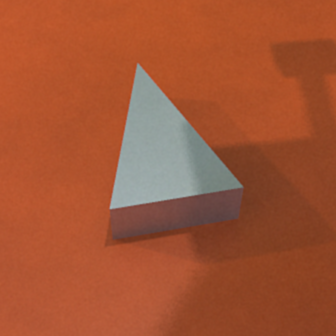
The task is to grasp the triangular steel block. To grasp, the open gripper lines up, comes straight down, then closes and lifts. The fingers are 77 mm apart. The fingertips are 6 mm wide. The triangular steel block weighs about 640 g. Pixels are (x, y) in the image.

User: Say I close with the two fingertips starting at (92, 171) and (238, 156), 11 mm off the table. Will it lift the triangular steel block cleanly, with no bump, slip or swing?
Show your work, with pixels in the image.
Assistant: Way in: clear.
The fingers overlap it by 14 mm from their tips.
Width at the pads: 45 mm
Once gripped, the pads press on it about 20° from head-on.
Weight: about 640 g
Center of mass: (162, 163), 1 mm horizontally from the middle of where it's gripped
The pads can hold that.
Answer: Yes
